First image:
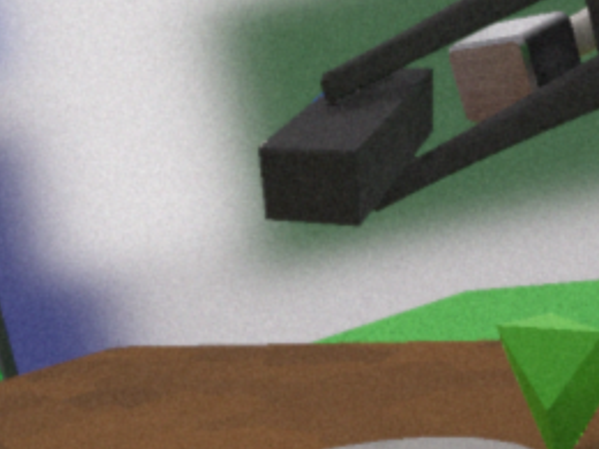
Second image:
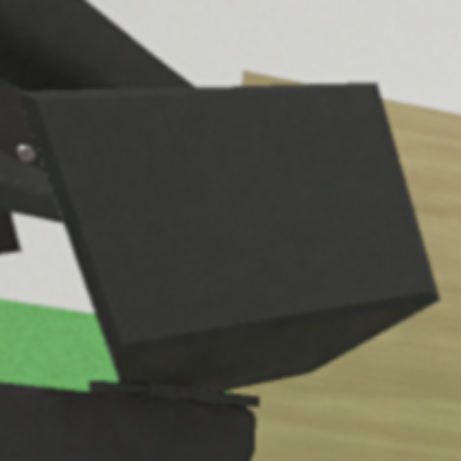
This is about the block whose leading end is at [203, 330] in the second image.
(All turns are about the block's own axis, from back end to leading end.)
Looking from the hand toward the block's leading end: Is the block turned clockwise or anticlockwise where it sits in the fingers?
anticlockwise
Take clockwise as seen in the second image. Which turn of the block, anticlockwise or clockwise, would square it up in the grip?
clockwise
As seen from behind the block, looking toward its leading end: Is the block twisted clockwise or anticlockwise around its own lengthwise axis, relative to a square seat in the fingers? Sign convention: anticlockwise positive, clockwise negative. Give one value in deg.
17
